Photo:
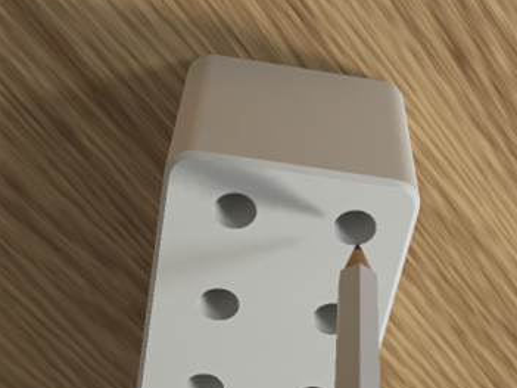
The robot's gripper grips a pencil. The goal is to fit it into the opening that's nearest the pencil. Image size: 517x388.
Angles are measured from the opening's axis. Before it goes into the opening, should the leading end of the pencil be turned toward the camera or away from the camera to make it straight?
toward

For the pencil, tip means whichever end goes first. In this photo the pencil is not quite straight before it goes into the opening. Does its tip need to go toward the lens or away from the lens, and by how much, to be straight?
Toward the lens, 6°

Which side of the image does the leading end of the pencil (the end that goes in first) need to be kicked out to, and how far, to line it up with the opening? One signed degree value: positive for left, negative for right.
2°

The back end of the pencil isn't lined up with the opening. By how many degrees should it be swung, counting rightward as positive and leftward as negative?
+2°

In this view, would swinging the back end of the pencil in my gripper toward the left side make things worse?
Yes
